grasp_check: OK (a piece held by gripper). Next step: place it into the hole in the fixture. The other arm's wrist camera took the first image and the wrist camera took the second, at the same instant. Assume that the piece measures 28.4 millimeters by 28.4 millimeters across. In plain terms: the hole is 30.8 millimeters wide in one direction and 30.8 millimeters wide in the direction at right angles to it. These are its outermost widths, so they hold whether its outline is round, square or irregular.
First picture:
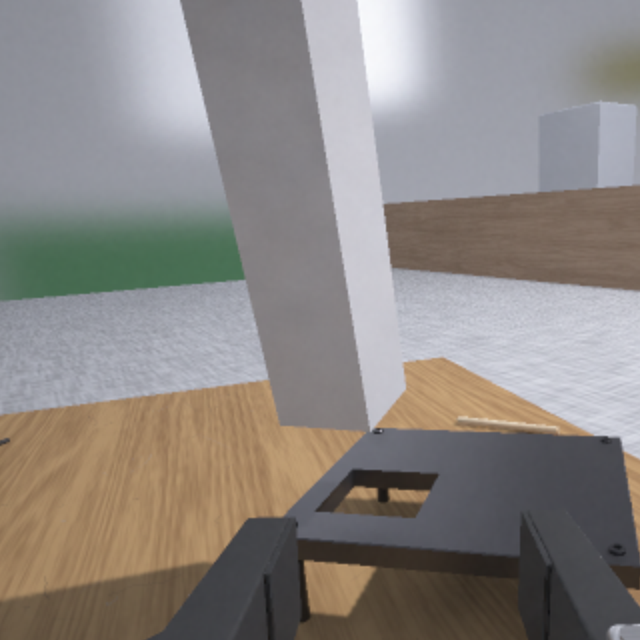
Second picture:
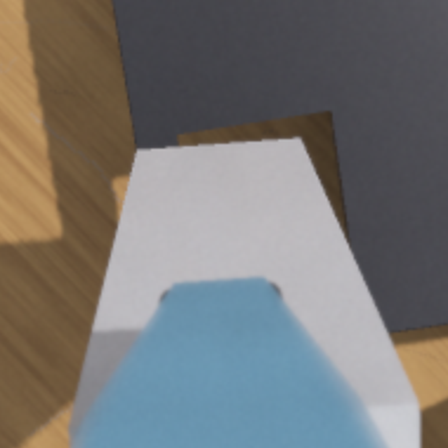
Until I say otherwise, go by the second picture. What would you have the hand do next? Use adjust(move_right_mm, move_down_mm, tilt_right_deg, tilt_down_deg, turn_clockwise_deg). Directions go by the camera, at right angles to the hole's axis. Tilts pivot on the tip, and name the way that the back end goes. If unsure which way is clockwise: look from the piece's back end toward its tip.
adjust(8.5, -2.1, -1, -9, -5)
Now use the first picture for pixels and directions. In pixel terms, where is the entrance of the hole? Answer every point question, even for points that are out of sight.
(380, 491)
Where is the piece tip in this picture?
(345, 406)
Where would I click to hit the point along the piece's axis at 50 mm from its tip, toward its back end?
(316, 237)
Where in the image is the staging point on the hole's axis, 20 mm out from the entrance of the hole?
(376, 431)
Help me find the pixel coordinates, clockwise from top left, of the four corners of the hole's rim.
(352, 468), (439, 473), (415, 518), (314, 511)
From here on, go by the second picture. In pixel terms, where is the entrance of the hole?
(265, 199)
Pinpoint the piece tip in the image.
(224, 223)
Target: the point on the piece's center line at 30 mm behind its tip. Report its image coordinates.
(228, 270)
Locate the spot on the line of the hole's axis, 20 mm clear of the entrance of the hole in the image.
(270, 208)
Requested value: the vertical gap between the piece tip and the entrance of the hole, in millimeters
28.1 mm
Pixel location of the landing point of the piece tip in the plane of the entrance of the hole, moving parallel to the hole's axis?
(222, 210)
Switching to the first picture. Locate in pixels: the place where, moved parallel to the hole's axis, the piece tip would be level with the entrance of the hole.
(353, 490)
